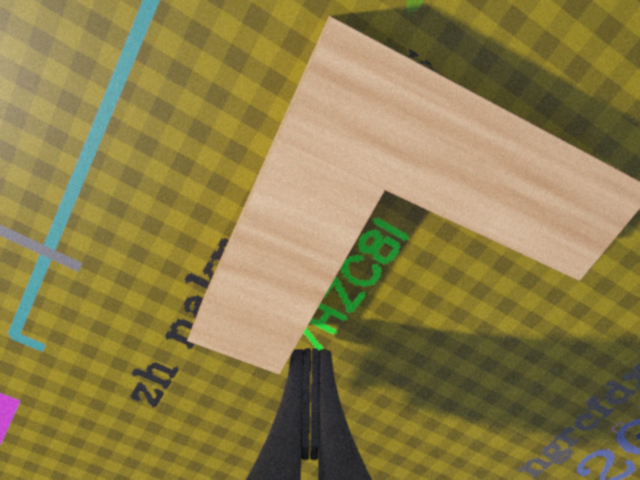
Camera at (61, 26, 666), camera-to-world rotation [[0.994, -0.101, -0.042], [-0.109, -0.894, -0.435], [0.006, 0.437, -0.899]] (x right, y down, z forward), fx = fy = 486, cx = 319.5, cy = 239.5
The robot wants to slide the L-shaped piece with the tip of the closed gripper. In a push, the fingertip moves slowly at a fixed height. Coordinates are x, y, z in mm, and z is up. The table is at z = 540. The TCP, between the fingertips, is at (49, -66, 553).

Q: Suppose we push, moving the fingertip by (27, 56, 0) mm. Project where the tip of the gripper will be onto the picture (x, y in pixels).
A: (397, 158)

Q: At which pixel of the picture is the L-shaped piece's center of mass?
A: (379, 195)

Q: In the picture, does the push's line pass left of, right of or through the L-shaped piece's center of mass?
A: Through it

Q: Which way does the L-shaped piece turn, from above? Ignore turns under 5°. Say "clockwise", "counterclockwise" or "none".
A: none
